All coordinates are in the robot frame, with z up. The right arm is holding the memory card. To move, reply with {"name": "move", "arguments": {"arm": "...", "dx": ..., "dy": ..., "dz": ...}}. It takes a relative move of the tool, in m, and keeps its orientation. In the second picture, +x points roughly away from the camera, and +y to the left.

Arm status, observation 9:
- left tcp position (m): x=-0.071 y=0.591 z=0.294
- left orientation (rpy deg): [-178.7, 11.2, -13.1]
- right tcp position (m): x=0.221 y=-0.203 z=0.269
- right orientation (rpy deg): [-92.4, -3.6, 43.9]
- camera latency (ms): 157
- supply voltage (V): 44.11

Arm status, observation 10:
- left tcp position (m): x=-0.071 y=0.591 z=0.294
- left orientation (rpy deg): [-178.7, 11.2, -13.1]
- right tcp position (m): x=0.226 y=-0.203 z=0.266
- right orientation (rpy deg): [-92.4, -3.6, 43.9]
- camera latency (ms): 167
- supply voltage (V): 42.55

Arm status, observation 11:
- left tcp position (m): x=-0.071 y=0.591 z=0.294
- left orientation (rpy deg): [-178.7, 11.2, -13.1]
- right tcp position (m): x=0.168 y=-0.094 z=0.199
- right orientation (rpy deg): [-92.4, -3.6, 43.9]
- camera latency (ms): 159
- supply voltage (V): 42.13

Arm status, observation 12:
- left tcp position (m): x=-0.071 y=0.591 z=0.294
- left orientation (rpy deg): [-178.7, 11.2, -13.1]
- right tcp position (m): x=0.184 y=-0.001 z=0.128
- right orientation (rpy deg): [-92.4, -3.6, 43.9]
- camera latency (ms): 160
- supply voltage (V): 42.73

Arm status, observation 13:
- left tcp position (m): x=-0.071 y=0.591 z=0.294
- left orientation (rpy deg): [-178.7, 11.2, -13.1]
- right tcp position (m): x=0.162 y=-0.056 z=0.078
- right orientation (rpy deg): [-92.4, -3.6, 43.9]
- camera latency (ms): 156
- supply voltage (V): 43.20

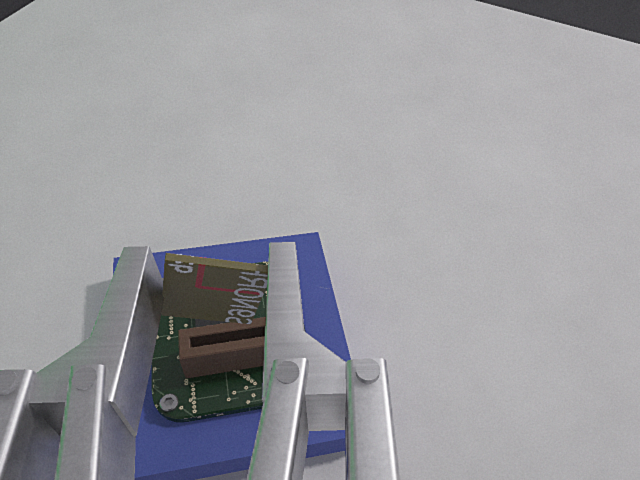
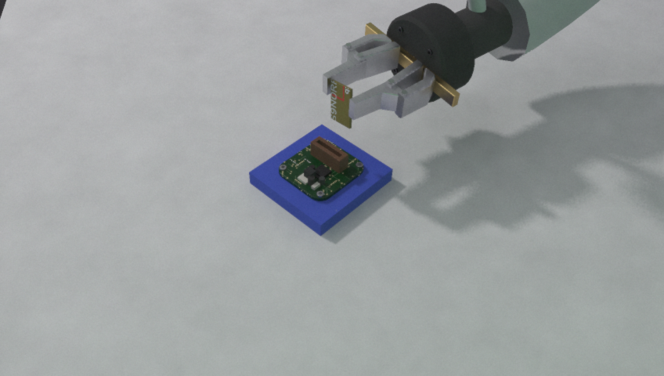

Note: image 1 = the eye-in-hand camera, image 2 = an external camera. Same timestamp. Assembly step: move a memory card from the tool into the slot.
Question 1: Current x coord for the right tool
0.162

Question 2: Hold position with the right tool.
{"name": "move", "arguments": {"arm": "right", "dx": 0.000, "dy": 0.000, "dz": 0.000}}
